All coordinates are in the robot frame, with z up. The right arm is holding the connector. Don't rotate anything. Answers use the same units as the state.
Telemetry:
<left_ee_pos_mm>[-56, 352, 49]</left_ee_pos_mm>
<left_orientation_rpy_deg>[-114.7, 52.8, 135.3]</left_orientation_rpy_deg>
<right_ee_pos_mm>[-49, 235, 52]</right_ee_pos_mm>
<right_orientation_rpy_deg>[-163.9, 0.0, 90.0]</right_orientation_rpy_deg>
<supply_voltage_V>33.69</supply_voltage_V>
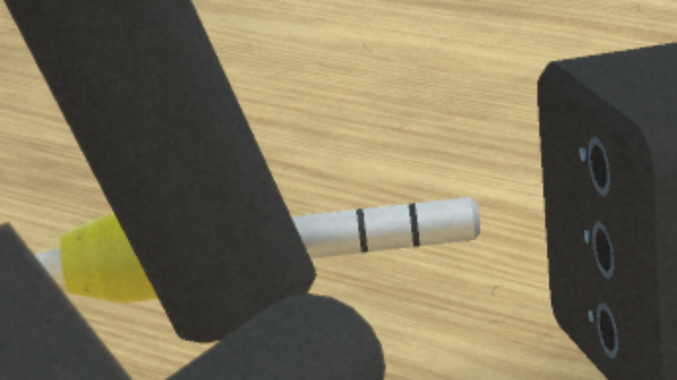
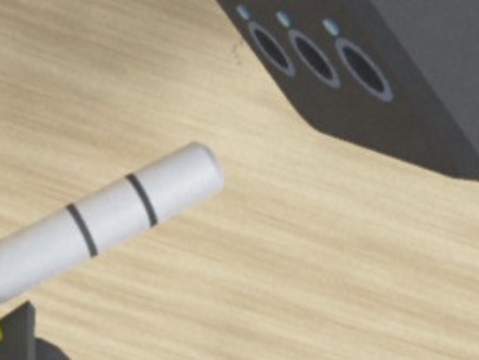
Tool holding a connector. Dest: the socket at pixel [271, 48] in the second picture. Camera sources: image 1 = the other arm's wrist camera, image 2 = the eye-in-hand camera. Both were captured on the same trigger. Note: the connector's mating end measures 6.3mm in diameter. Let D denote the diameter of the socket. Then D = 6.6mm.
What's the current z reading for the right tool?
52
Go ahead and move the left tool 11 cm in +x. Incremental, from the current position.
[110, 0, 0]
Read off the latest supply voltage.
33.69 V
